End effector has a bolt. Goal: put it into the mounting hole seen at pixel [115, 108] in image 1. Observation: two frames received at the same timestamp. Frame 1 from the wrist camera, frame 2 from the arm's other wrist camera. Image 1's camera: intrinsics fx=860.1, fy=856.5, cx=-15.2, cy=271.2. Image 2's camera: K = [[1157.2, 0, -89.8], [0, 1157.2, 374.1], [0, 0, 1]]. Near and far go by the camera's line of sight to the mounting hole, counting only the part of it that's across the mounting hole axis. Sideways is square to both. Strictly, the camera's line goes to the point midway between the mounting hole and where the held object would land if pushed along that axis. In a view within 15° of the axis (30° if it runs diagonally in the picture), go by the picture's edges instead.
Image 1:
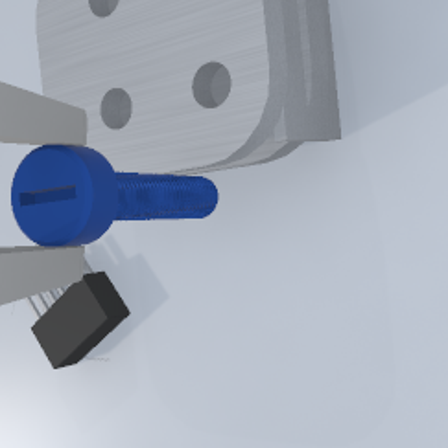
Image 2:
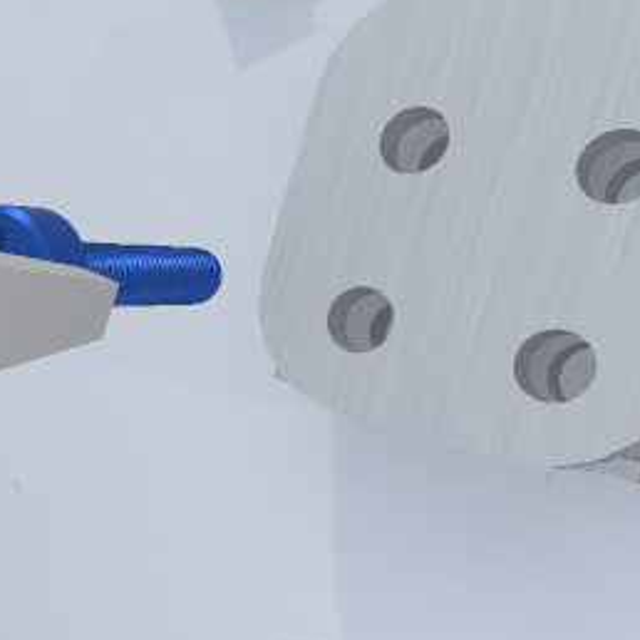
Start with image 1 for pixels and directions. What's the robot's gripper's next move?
Tilt the bolt's rear end 3.4 deg toward the bottom of the picture and 7.2 deg away from the viewer, pivoting on its tip. Move the bolt 22.3 mm toward the top of the picture and 32.2 mm away from the viewer. Then slide it straight in.
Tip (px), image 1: [199, 197]
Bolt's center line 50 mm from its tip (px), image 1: [72, 196]
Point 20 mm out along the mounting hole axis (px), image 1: [62, 107]
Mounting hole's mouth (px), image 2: [413, 140]
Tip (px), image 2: [197, 275]
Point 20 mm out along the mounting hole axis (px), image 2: [365, 109]
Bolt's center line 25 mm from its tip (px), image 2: [119, 275]
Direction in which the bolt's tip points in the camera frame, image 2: [0.67, -0.06, 0.74]
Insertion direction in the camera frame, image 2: [0.67, 0.08, 0.74]
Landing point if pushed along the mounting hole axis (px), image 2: [219, 282]
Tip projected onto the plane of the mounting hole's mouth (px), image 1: [220, 195]
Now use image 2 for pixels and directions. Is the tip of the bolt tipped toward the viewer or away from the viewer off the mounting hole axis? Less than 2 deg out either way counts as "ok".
Away
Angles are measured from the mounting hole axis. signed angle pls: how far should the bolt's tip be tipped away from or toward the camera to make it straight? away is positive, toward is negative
-4.0°
